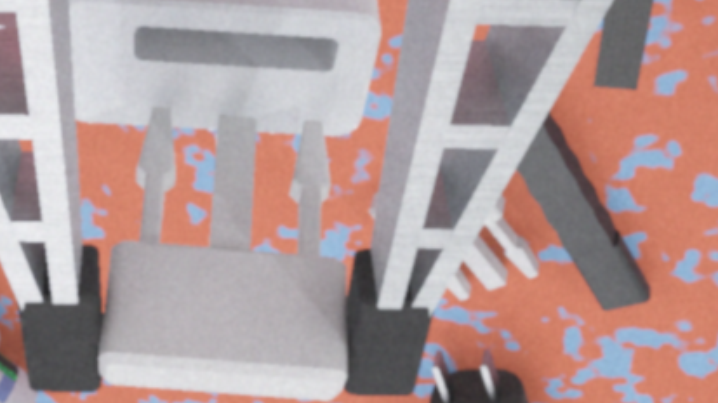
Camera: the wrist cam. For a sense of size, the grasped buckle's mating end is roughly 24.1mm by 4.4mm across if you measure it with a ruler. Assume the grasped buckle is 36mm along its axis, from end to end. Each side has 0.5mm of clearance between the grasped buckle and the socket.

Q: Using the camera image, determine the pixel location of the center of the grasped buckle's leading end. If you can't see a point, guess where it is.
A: x=236, y=124
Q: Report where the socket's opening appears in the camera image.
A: x=236, y=49
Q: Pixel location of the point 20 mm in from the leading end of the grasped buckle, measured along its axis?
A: x=228, y=258
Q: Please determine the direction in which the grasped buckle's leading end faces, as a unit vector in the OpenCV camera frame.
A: [0.05, -0.89, 0.46]
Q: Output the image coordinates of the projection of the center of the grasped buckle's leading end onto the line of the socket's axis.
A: x=236, y=63
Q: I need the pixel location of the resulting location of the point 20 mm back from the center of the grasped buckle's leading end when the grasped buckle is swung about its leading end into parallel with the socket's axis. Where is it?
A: x=239, y=241
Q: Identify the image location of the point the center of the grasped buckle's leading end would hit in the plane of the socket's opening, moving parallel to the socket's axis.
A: x=236, y=110
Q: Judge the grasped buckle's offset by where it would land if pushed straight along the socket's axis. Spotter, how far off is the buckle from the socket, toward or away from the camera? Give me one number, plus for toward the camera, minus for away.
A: -9.9 mm
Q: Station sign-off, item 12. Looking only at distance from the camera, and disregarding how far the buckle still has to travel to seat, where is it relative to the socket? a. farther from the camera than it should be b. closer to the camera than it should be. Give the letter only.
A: a
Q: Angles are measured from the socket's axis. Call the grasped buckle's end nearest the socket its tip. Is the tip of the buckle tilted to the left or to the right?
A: The tip is tilted to the right.
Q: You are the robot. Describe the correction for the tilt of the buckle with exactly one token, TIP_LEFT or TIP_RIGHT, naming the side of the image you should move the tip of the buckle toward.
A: TIP_LEFT
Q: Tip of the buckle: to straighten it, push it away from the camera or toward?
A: Away
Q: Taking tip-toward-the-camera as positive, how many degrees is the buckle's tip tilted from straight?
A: 10 degrees
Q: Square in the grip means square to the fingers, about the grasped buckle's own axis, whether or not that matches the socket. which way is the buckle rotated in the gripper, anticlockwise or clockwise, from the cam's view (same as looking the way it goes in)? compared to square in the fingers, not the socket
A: clockwise
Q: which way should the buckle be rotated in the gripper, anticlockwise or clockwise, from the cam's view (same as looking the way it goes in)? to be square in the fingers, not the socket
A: anticlockwise
